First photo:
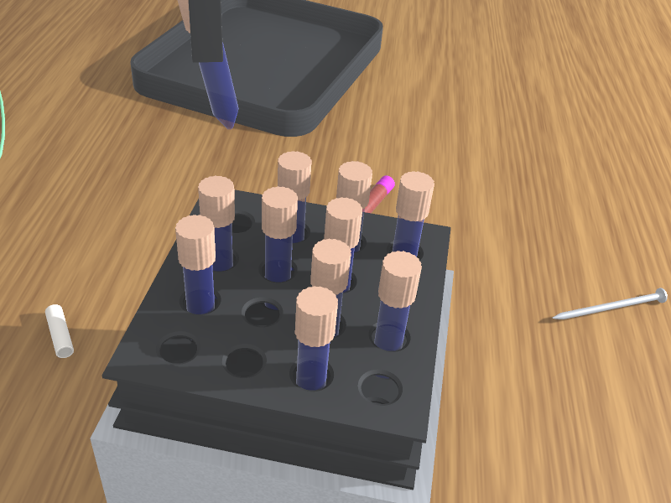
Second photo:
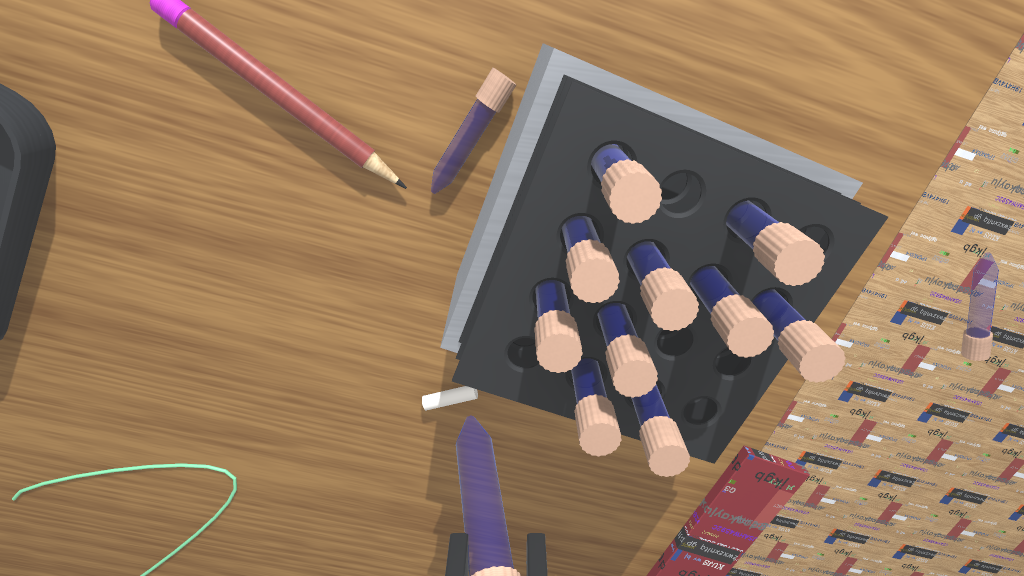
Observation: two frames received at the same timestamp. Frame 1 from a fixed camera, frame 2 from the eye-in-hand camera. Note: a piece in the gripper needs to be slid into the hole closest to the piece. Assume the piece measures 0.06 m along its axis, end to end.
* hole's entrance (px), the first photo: (236, 221)
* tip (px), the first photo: (229, 127)
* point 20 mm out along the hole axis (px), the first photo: (235, 180)
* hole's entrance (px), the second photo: (525, 354)
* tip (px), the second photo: (470, 418)
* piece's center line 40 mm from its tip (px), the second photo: (488, 552)
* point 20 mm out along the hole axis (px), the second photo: (526, 389)
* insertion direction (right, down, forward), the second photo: [-0.01, -0.44, 0.90]
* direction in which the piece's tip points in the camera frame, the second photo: [-0.17, -0.59, 0.79]
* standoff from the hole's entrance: 33.3 mm
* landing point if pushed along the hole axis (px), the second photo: (477, 356)
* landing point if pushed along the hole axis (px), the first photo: (232, 196)

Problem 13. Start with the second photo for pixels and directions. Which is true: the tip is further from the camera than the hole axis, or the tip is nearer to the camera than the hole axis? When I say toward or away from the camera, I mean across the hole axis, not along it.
further

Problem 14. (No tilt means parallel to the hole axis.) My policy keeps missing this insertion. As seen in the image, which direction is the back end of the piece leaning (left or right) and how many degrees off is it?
Right, 9.9 degrees

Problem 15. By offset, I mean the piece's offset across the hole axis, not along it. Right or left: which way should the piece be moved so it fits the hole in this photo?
right

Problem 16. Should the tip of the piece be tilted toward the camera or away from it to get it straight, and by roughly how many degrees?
Away from the camera, 9.8°

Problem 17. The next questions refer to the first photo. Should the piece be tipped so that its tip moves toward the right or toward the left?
Its tip should move toward the left.
